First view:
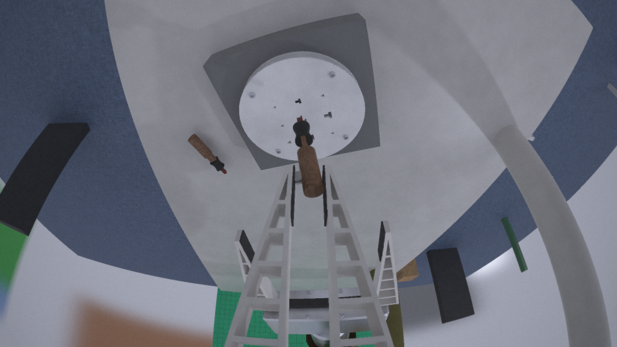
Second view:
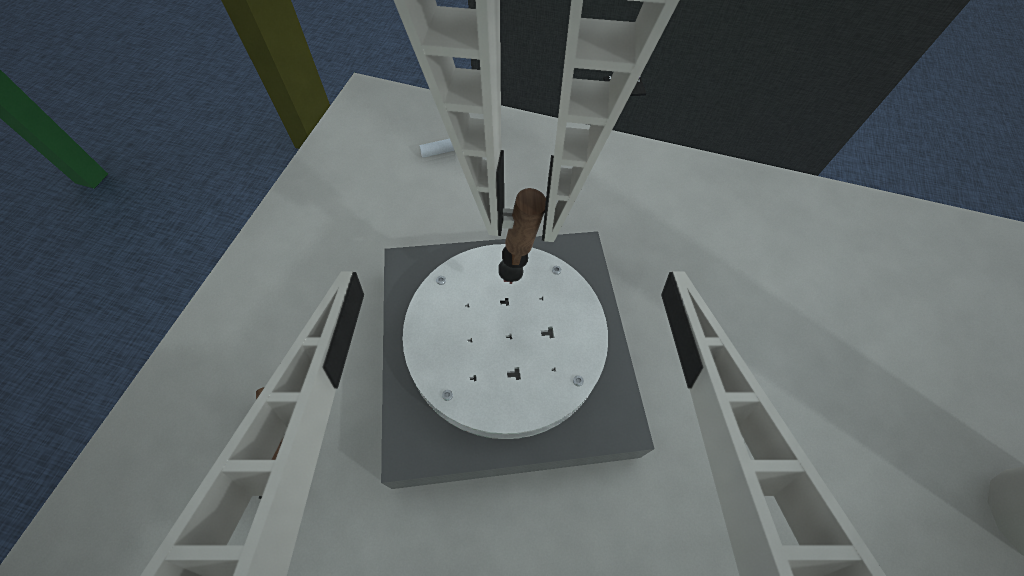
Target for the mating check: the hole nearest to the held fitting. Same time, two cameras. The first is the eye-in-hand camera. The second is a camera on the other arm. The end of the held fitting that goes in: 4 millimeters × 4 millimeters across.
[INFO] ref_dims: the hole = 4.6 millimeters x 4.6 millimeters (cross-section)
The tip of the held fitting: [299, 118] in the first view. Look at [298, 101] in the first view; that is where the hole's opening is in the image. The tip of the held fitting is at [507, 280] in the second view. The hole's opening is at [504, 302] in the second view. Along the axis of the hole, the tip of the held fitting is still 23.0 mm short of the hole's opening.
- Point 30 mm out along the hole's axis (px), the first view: [297, 124]
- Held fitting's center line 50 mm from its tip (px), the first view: [309, 171]
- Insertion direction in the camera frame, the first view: [-0.03, -0.75, 0.66]
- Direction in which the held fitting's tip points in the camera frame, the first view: [-0.15, -0.77, 0.62]
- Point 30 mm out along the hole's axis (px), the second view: [505, 272]
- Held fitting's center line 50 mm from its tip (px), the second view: [524, 223]
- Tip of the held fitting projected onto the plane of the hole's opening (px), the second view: [506, 302]
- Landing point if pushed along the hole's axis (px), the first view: [299, 101]
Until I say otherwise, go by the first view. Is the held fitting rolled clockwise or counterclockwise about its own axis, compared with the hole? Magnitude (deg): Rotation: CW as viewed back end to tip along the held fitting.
Hard to tell from this view: somewhere between 12° clockwise and 23° counterclockwise. I'd look again from closer, or from another side.
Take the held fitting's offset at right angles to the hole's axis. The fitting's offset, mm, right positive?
1.2 mm
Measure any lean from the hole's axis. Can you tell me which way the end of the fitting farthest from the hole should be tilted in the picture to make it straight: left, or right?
Left
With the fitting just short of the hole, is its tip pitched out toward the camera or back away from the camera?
Out toward the camera
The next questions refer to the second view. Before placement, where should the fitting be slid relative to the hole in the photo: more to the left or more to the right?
It should be slid more to the left.
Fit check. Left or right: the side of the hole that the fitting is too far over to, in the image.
Right
